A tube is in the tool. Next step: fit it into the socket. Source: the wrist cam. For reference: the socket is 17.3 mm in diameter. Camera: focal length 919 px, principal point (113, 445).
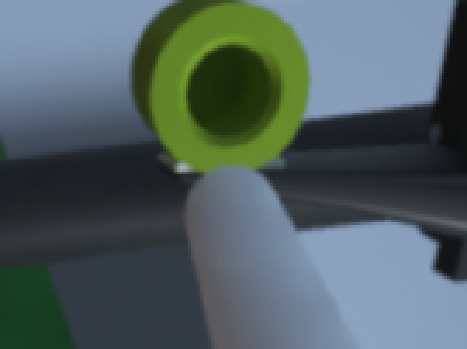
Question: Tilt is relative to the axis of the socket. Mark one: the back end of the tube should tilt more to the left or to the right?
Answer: right

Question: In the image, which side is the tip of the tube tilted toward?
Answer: Right

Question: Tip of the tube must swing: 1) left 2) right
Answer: 1

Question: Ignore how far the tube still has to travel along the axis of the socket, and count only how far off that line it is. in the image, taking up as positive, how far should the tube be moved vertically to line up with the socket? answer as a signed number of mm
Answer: +17.5 mm

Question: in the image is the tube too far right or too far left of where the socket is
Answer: too far left

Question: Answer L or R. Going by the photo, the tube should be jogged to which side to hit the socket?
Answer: R
